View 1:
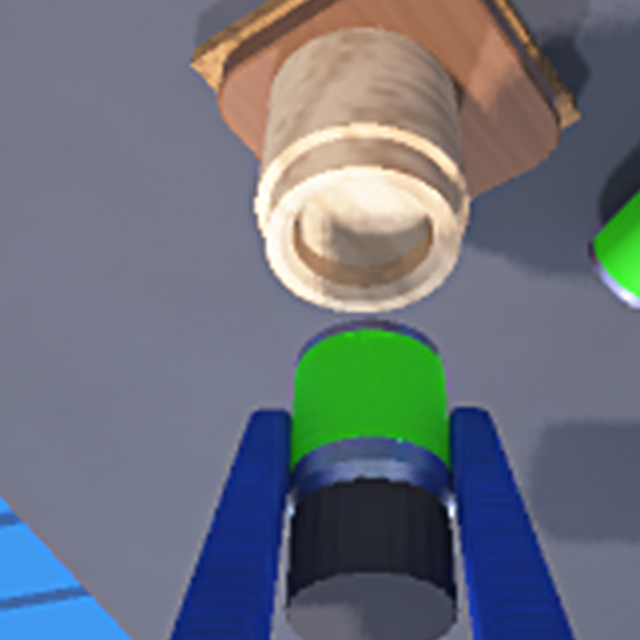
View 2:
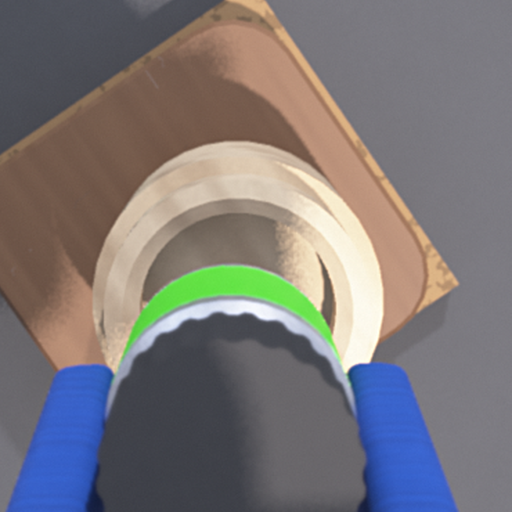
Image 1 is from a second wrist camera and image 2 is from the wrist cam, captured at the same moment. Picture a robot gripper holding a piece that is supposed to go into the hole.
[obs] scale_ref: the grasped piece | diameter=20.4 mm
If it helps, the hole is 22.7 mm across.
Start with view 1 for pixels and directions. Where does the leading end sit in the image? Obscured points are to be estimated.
(369, 358)
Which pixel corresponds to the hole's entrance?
(362, 244)
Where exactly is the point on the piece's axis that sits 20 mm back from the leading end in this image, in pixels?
(370, 478)
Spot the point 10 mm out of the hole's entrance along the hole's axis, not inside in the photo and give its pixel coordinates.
(363, 288)
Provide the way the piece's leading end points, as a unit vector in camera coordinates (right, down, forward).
[0.00, -0.68, 0.73]
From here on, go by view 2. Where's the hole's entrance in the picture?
(238, 313)
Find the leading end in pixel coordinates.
(230, 364)
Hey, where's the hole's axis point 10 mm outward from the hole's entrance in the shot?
(238, 329)
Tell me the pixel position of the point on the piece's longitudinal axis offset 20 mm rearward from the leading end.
(230, 412)
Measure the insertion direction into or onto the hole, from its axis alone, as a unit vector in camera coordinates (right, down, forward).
[0.00, -0.06, 1.00]
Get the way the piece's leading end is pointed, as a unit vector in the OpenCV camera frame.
[0.00, -0.05, 1.00]
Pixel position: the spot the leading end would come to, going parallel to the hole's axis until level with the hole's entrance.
(230, 318)
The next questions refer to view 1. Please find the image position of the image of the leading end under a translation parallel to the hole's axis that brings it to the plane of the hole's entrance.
(368, 241)
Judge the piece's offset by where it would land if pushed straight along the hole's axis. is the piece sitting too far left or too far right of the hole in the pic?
too far right
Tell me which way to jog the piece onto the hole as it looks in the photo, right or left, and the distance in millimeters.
Left, 0.9 millimeters
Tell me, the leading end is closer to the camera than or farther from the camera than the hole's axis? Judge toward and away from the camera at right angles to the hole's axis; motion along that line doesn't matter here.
Closer
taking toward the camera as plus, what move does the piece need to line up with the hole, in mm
-0.6 mm
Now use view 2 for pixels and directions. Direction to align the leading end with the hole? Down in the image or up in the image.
Up
